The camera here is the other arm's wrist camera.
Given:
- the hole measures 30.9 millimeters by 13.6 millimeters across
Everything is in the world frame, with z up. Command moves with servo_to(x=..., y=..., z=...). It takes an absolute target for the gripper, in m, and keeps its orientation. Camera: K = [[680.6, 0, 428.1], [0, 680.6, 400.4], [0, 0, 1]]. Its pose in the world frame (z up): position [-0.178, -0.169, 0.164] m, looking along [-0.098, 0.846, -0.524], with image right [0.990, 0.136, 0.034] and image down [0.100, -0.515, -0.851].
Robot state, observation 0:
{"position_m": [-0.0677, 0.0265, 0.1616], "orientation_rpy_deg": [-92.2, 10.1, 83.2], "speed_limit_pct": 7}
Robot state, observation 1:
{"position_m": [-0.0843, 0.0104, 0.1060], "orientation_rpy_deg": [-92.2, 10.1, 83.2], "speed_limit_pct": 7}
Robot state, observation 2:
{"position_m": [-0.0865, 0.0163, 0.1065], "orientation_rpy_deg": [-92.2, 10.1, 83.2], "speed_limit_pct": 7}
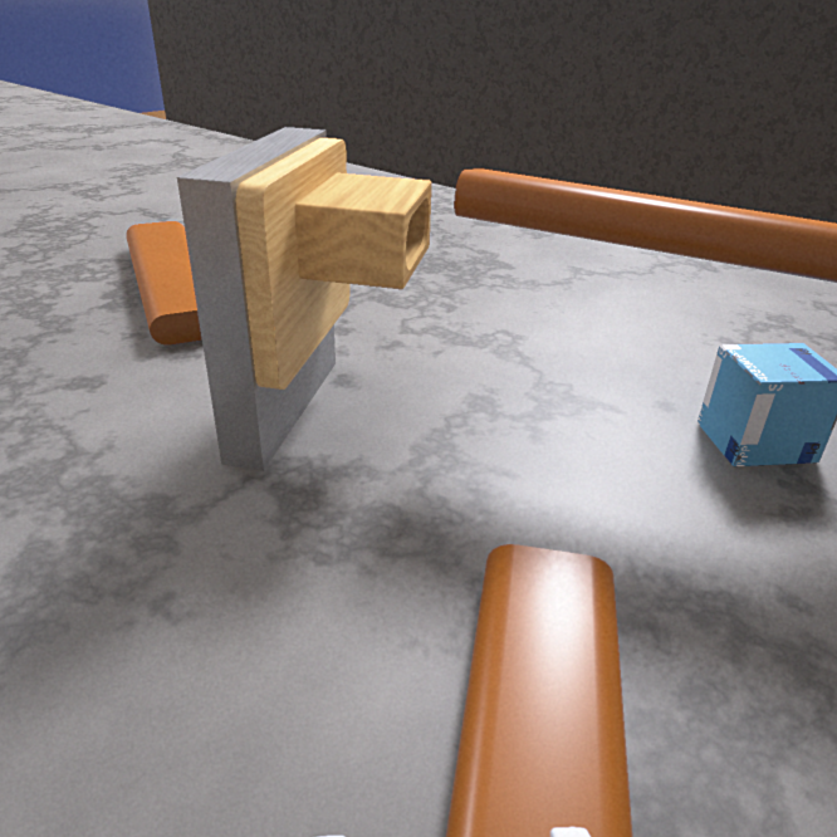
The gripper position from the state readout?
[-0.0865, 0.0163, 0.1065]
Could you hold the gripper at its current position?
servo_to(x=-0.0865, y=0.0163, z=0.1065)
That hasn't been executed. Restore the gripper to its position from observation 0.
servo_to(x=-0.0677, y=0.0265, z=0.1616)
